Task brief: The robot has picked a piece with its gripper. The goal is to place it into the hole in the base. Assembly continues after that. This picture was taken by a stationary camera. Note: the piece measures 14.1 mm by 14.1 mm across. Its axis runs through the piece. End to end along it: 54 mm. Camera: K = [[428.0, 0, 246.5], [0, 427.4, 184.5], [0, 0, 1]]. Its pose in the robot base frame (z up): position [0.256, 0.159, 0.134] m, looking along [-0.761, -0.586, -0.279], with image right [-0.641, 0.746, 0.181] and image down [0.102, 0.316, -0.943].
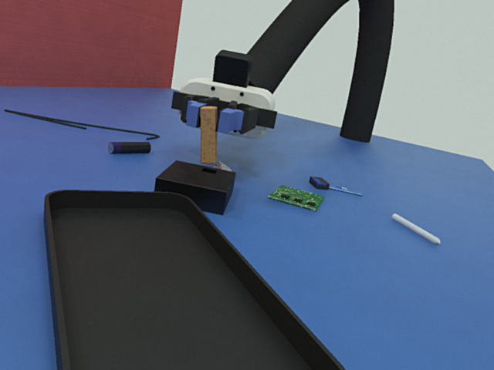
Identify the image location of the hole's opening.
(209, 170)

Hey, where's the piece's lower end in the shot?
(209, 162)

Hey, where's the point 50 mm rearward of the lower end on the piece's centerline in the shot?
(209, 111)

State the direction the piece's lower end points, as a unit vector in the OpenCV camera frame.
[-0.02, 0.96, 0.27]

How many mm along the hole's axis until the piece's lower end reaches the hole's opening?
8.4 mm

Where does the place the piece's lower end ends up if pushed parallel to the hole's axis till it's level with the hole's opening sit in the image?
(207, 170)

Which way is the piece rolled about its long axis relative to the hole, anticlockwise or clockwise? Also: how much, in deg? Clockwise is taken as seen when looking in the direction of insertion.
Unclear from this view: somewhere between 7.0 degrees clockwise and 26.0 degrees anticlockwise. I'd look again from closer, or from another side.

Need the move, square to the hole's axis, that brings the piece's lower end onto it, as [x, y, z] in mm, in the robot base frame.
[-0.6, 1.7, 0.0]

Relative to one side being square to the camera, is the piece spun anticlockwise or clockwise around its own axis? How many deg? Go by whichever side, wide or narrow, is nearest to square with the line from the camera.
Unclear from this view: somewhere between 15.0 degrees clockwise and 18.0 degrees anticlockwise. I'd look again from closer, or from another side.

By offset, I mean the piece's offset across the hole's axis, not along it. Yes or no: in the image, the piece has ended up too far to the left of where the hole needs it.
Yes

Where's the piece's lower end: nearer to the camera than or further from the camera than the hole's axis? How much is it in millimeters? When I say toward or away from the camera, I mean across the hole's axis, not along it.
Unclear from this view: somewhere between 1.0 mm nearer and 15.0 mm further. I'd look again from closer, or from another side.

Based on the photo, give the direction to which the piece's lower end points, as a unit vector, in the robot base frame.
[-0.09, 0.13, -0.99]

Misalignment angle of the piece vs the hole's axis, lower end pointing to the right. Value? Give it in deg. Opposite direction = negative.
9.0
